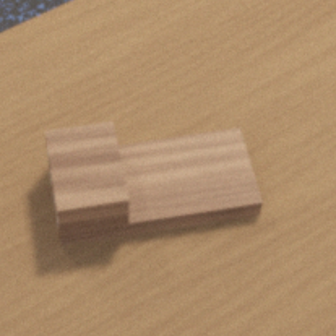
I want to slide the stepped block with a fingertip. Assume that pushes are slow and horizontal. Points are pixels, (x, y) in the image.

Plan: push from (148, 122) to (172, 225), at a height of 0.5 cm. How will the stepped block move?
It slides, and turns clockwise by about 55° (seen from above).
